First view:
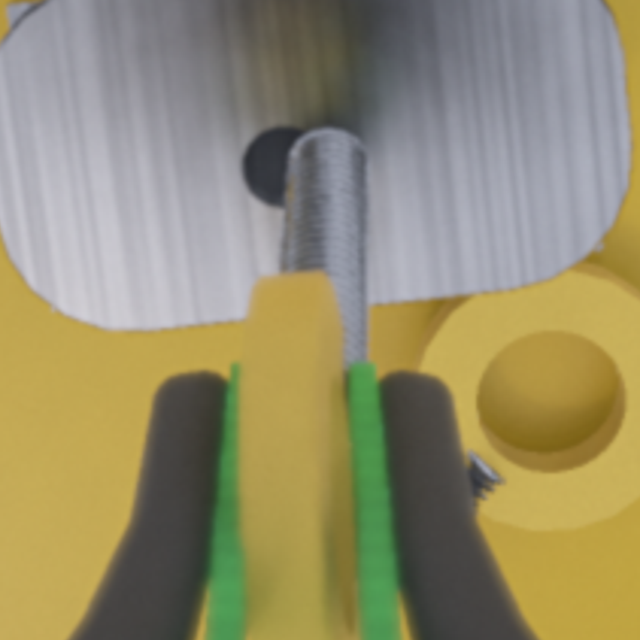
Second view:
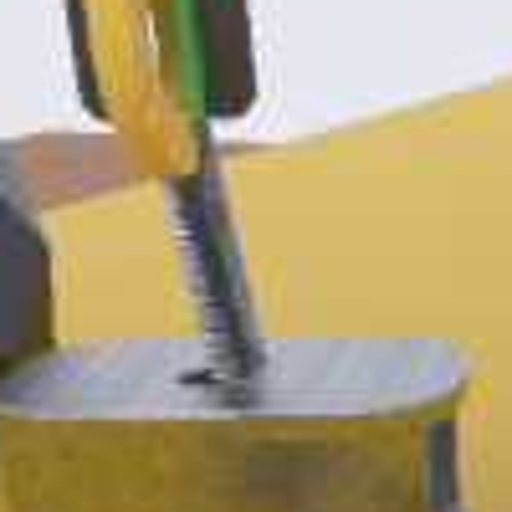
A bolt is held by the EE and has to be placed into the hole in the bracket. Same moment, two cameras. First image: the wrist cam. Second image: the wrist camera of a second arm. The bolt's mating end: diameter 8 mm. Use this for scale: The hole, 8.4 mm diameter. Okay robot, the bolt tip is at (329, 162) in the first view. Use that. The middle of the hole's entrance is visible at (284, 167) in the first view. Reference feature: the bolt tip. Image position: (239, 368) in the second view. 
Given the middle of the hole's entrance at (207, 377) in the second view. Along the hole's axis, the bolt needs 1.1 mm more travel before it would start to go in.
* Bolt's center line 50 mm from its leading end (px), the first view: (305, 563)
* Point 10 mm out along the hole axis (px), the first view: (282, 199)
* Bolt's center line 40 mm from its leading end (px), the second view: (163, 77)
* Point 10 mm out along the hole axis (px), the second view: (199, 303)
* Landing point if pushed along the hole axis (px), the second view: (240, 376)
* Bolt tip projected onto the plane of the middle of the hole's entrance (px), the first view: (329, 159)
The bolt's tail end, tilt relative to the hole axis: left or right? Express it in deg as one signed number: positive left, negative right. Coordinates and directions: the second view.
8
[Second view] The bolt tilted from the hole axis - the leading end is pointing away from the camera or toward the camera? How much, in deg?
Away, 13°
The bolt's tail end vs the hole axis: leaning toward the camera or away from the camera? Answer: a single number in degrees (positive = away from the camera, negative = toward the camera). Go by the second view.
-13
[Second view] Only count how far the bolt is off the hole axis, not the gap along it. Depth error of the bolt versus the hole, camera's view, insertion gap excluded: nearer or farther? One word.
nearer
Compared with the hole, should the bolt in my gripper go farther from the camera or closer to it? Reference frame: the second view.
It should go farther from the camera.
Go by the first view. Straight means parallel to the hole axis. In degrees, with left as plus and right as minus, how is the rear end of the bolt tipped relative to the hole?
+3°
